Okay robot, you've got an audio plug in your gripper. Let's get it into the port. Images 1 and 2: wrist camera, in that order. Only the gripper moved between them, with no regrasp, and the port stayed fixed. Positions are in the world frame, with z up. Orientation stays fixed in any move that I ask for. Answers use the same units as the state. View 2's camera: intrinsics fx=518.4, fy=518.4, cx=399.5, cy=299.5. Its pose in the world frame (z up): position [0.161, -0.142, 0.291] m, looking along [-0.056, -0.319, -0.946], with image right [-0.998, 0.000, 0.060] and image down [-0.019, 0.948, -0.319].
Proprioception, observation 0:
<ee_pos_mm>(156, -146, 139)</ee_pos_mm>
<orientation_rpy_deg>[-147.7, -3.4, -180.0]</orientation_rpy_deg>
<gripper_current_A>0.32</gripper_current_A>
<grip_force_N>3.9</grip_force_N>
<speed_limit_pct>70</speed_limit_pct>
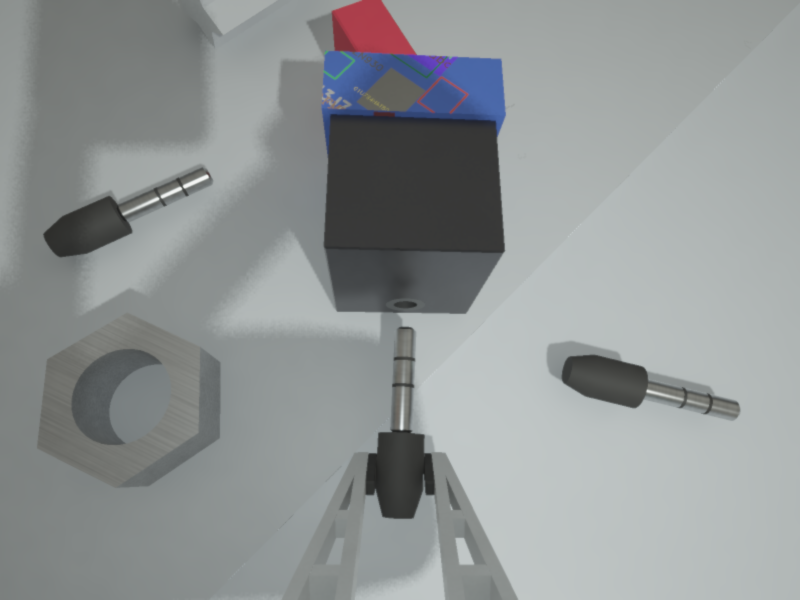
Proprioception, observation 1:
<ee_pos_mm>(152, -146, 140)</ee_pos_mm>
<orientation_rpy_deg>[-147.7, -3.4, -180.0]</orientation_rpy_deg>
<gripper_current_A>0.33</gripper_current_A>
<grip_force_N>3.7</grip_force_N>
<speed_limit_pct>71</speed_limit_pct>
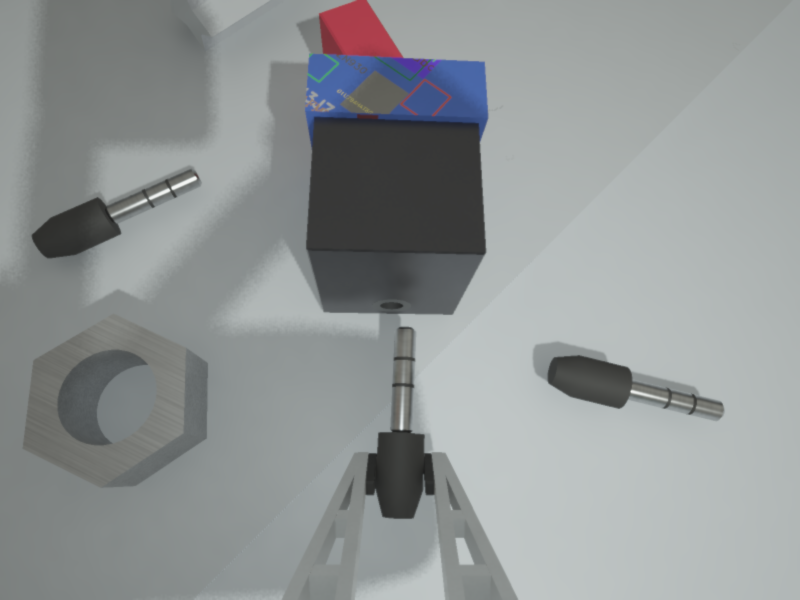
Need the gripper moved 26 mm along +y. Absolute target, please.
(152, -120, 140)

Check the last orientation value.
[-147.7, -3.4, -180.0]
